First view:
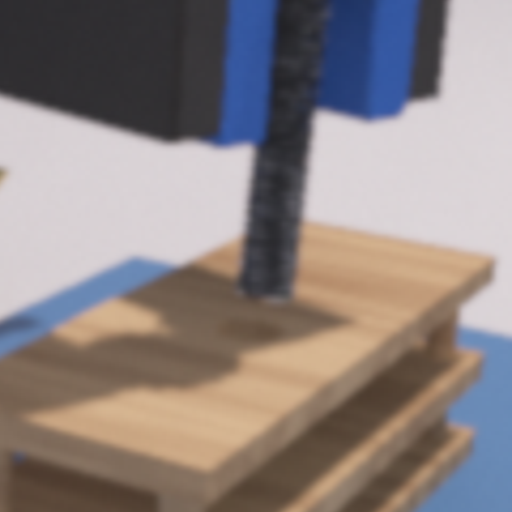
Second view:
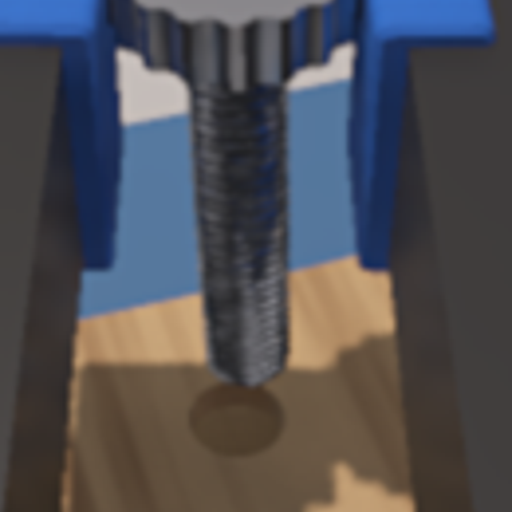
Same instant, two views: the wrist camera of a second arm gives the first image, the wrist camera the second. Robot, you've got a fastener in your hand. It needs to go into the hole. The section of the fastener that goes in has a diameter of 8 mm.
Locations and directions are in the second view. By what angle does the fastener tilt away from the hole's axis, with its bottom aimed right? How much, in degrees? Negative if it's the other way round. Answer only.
1
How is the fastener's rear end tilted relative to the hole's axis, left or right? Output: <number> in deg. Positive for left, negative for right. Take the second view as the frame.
1
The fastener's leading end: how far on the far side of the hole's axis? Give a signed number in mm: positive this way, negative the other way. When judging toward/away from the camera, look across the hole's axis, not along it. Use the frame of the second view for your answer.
2.9
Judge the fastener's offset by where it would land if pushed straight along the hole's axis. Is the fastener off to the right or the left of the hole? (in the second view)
It's off to the right.
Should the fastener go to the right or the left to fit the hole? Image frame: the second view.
It should go to the left.
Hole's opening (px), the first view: [250, 330]
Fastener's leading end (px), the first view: [265, 292]
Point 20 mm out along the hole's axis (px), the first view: [261, 181]
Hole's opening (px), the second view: [237, 418]
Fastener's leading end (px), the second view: [247, 355]
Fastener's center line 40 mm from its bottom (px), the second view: [235, 14]
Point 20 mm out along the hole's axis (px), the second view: [236, 284]
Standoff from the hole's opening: 6.2 mm
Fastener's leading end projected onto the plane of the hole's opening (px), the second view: [247, 393]
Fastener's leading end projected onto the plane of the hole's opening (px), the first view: [261, 338]
